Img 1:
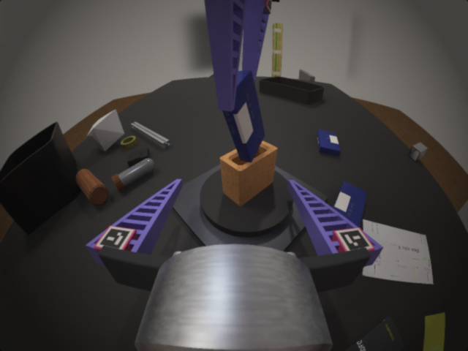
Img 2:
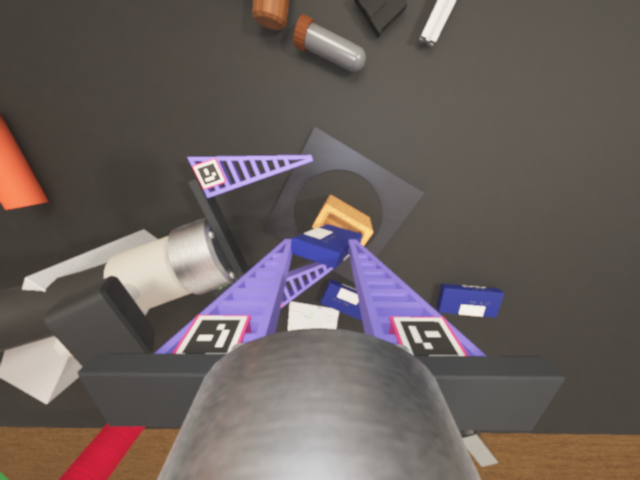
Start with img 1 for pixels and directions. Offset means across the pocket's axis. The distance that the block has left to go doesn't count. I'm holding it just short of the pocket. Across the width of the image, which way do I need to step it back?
To the left.

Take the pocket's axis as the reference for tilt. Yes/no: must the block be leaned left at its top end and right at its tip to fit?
no

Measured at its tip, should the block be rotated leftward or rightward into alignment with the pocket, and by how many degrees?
Leftward, 12°

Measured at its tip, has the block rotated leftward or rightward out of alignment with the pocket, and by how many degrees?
Rightward, 12°

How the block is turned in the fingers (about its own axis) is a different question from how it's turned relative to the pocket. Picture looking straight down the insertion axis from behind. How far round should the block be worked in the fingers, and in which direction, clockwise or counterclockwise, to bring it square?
12° counterclockwise

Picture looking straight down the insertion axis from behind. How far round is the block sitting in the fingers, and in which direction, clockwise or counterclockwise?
12° clockwise

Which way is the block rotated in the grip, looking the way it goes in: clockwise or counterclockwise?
clockwise

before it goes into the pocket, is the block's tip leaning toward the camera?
no

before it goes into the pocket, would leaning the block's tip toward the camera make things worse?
no

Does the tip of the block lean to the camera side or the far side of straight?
It leans to the far side, by 14°.

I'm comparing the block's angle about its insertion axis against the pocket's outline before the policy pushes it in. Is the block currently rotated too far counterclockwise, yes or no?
Yes.

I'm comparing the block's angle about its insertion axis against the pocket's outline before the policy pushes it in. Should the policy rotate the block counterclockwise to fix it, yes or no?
No.
